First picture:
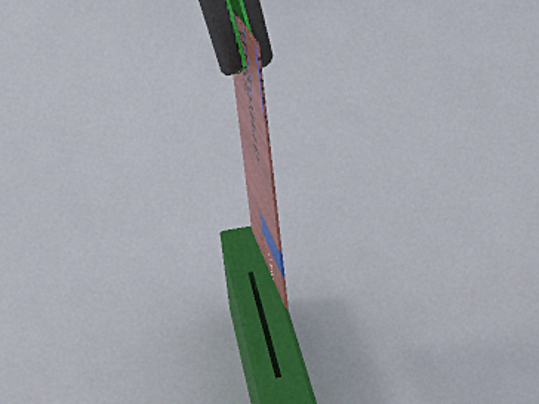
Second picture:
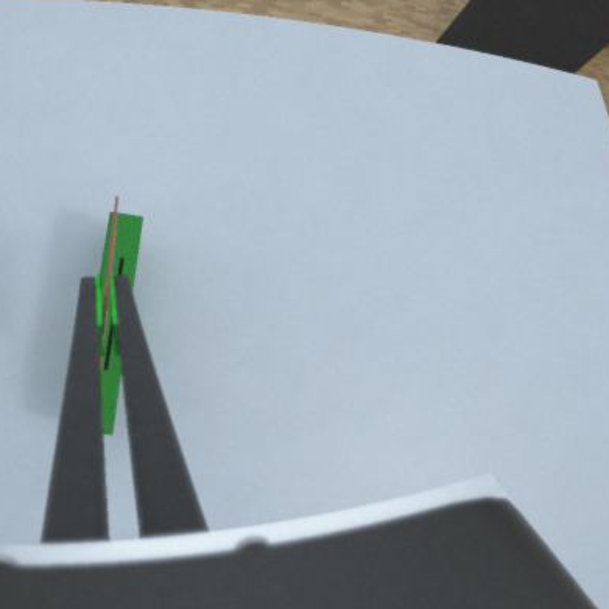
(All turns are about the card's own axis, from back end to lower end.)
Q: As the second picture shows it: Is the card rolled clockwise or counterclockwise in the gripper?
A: Clockwise
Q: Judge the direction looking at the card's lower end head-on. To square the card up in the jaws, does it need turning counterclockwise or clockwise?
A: Clockwise
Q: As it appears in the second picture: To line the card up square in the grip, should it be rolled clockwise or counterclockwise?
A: Counterclockwise
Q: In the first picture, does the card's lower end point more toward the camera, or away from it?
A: Away
